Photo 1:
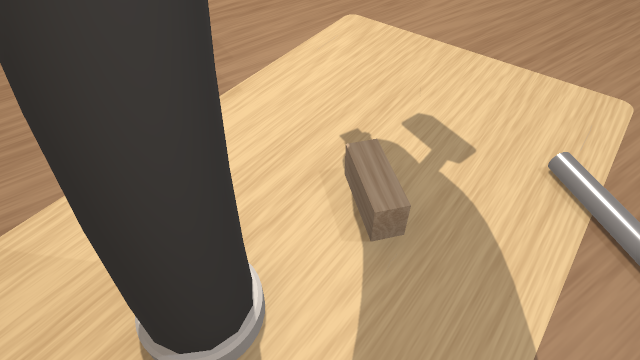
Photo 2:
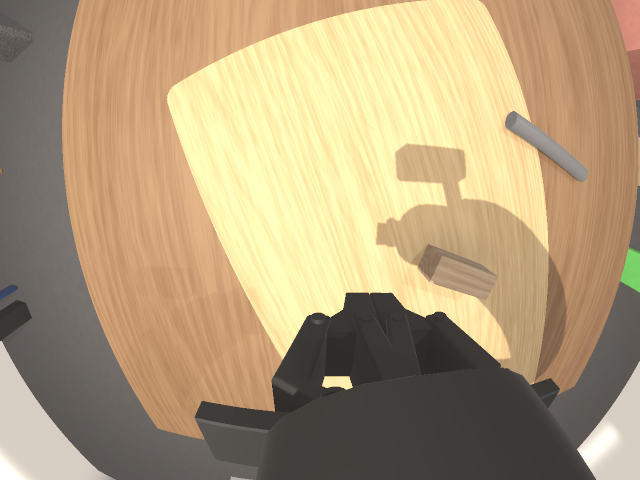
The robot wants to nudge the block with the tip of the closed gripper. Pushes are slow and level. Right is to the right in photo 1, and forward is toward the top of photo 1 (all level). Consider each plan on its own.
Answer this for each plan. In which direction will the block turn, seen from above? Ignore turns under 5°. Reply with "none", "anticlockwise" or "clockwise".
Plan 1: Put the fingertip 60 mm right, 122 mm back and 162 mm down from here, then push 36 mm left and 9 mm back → anticlockwise
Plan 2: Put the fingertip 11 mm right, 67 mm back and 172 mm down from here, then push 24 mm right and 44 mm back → clockwise
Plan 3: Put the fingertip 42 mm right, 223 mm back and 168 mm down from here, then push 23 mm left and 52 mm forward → clockwise
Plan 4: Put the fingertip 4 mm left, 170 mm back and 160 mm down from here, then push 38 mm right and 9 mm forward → anticlockwise
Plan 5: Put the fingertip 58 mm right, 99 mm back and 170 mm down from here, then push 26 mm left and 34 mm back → anticlockwise
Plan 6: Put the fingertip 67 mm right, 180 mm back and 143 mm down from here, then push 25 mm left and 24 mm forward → clockwise
